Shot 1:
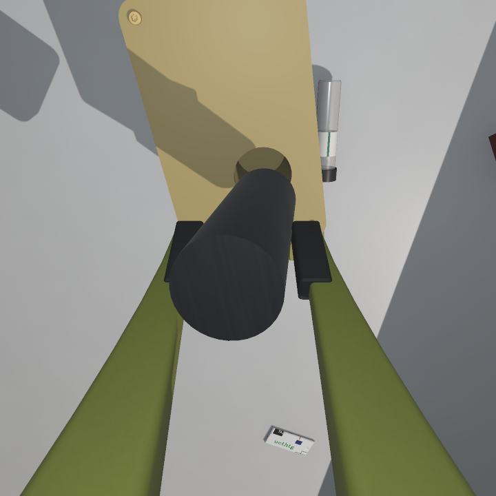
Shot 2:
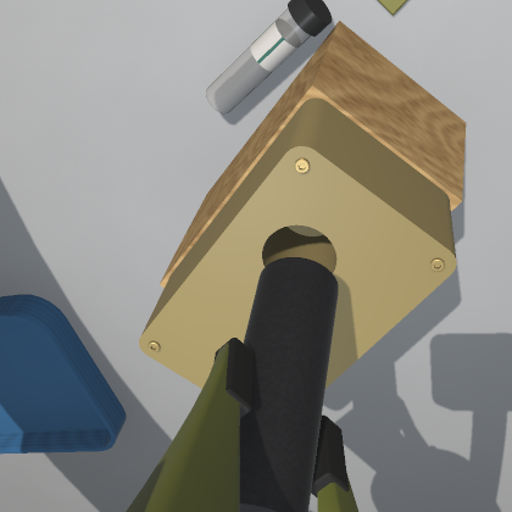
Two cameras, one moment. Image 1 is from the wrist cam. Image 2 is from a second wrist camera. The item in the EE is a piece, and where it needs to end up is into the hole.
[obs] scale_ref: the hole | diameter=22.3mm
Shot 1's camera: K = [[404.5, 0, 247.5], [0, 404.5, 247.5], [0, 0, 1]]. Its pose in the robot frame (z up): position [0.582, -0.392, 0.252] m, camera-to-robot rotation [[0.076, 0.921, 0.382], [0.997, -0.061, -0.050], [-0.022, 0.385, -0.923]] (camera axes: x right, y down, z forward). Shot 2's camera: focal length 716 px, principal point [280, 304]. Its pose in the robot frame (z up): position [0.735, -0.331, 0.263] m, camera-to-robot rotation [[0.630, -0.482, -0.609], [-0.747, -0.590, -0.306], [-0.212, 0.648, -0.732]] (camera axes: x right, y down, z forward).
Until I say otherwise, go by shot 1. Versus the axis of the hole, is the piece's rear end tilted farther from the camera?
No

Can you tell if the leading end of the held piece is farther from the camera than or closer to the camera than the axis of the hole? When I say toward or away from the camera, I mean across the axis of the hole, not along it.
Farther

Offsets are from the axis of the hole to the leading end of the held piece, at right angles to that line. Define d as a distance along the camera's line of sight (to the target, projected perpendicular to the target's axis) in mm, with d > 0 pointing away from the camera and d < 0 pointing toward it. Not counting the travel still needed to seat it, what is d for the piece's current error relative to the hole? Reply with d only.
3

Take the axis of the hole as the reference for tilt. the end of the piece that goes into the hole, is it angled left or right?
right

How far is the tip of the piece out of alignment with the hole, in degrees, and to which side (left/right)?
7 degrees, right
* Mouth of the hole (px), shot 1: [262, 175]
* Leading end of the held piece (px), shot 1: [264, 199]
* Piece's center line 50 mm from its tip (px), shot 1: [242, 250]
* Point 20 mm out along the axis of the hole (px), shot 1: [264, 195]
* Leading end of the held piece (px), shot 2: [298, 286]
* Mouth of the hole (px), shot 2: [299, 258]
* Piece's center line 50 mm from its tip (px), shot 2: [268, 442]
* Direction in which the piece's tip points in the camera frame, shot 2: [0.15, -0.73, 0.67]
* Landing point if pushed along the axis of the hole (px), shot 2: [305, 253]
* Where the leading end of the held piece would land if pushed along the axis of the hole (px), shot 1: [262, 182]
